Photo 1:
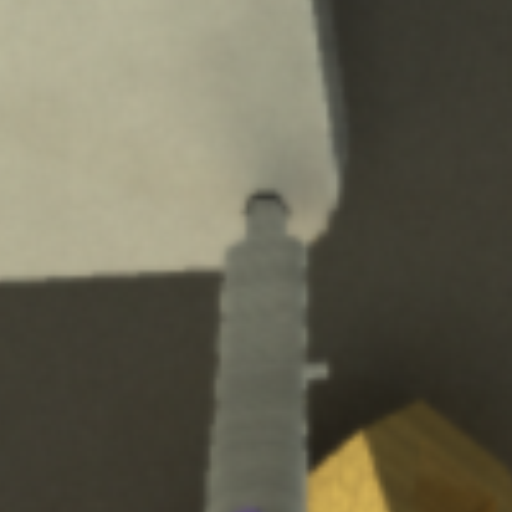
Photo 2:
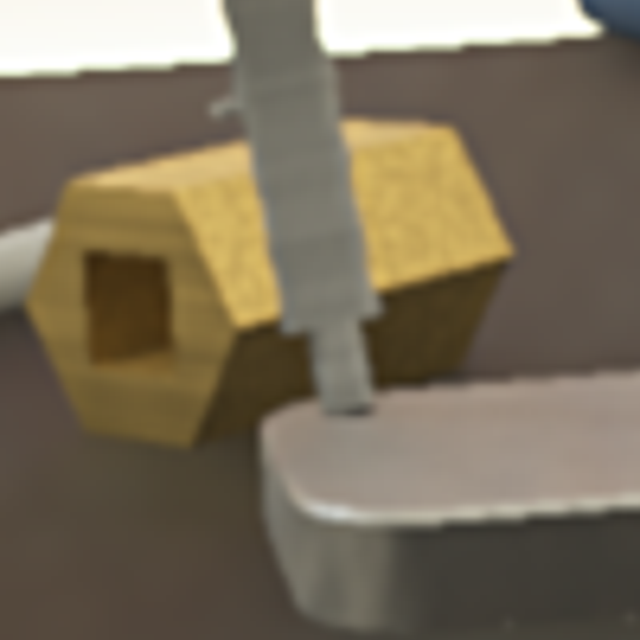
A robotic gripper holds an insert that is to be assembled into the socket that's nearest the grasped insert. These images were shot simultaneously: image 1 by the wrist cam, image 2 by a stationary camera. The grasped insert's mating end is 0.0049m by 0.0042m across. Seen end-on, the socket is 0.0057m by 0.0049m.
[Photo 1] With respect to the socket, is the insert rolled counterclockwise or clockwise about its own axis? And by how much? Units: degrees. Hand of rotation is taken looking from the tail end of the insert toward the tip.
Unclear from this view: somewhere between 24° clockwise and 9° counterclockwise. A closer look or another angle would help.

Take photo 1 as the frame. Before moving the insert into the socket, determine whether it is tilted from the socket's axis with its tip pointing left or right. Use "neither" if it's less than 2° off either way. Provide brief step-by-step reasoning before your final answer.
Tip at (266, 215)
50 mm back along its center line: (257, 503)
If it were straight, that would be at (185, 498)
The difference has a component of 69.9 px right
At about 10.33 px/mm, that's 69.9 / 10.33 = 6.8 mm
Its tail end leans asin(6.8 / 50) = 8° that way, so its tip points left
Answer: Left

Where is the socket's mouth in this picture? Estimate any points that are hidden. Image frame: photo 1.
(266, 211)

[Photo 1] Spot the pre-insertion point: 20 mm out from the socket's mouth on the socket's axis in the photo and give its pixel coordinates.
(237, 314)

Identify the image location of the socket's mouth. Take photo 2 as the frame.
(348, 410)

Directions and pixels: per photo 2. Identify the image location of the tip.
(347, 406)

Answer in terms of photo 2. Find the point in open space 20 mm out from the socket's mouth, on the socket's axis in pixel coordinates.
(337, 202)

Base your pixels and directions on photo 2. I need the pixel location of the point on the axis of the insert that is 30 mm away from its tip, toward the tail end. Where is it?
(287, 96)

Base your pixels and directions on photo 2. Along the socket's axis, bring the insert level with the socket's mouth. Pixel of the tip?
(348, 410)

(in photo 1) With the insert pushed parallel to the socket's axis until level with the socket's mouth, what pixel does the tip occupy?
(266, 213)

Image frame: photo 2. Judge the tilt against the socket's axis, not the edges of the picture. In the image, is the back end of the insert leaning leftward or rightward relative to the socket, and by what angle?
Leftward, 8°

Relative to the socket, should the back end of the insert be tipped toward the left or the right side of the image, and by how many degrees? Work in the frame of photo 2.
Toward the right side, 8 degrees
